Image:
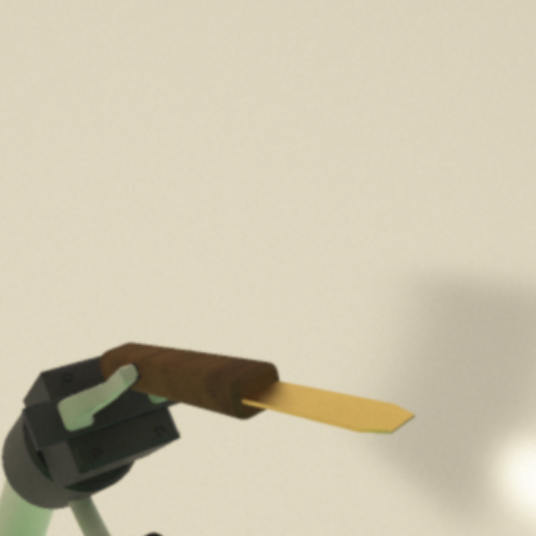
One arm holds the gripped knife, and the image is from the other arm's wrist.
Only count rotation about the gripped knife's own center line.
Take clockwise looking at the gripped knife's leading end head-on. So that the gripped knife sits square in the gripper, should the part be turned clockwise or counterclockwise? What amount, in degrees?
clockwise, 5.8°
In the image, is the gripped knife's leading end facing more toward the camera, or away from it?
toward
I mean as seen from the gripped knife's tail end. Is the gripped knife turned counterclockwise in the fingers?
no
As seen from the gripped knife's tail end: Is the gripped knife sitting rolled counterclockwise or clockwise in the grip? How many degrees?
clockwise, 5.8°
